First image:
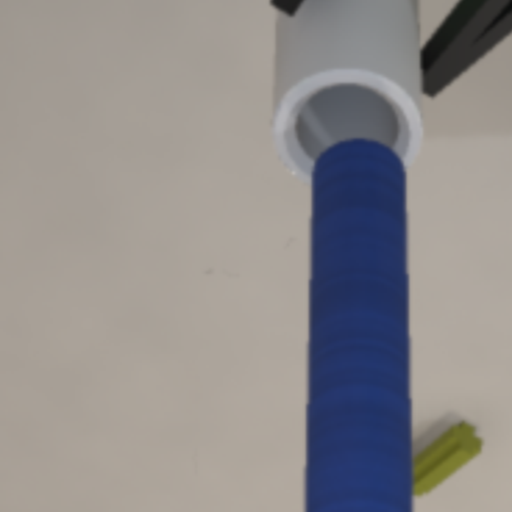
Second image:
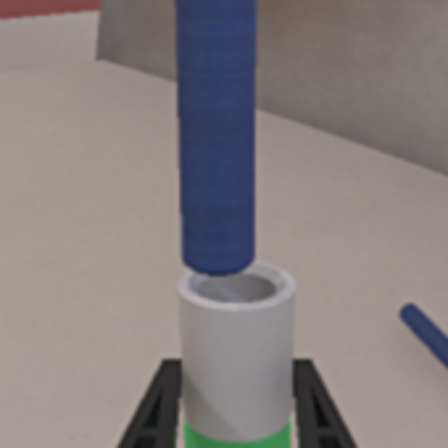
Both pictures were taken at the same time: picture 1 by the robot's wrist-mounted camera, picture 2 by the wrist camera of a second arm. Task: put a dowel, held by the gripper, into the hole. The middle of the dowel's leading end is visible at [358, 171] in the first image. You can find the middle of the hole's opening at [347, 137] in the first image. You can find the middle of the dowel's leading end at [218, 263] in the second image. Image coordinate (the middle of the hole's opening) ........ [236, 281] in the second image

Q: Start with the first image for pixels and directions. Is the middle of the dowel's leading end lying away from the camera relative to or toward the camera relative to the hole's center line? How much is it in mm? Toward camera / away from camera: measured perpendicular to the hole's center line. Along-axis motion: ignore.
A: 4 mm away
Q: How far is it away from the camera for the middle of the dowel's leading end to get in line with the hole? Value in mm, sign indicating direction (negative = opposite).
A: -4
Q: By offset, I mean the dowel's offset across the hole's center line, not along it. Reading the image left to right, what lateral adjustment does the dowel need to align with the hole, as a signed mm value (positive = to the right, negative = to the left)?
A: -2 mm
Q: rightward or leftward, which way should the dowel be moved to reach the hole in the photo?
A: leftward
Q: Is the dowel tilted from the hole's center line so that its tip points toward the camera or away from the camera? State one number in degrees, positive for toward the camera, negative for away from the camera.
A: 0
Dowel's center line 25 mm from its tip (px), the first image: [358, 308]
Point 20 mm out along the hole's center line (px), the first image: [346, 244]
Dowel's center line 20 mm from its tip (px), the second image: [217, 159]
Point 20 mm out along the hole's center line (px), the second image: [236, 177]
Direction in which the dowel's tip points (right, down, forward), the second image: [0.00, 0.86, 0.50]
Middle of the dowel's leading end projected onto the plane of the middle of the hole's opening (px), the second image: [218, 277]
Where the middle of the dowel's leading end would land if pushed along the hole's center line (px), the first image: [358, 158]
